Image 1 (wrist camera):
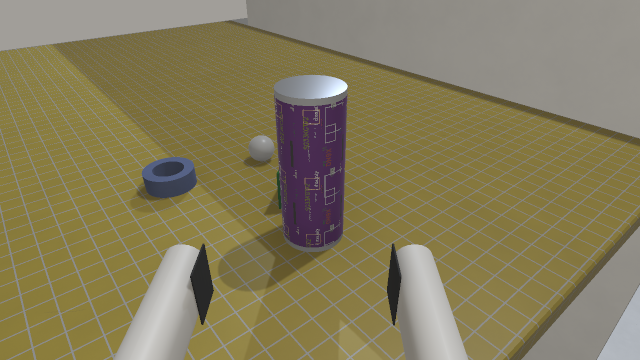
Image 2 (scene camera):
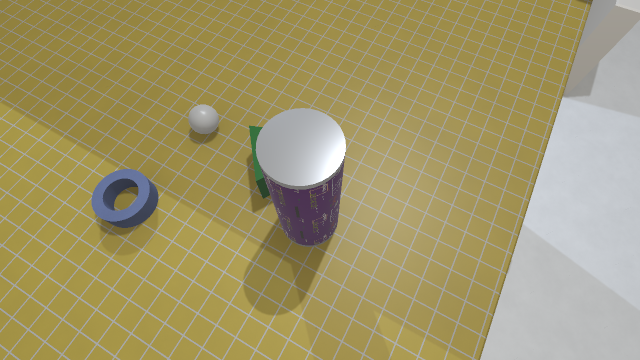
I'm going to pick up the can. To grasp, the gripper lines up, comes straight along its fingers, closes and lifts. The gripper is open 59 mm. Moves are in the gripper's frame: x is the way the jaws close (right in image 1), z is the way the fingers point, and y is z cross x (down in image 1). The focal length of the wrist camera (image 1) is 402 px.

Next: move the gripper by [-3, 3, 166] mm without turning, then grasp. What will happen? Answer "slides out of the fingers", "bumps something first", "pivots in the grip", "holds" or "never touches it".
slides out of the fingers

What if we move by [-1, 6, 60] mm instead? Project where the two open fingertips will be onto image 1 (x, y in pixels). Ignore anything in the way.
[240, 185] and [368, 185]

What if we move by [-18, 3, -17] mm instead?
[138, 316] and [336, 316]

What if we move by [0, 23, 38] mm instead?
[237, 245] and [372, 245]

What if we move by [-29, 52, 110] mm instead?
[217, 204] and [311, 204]
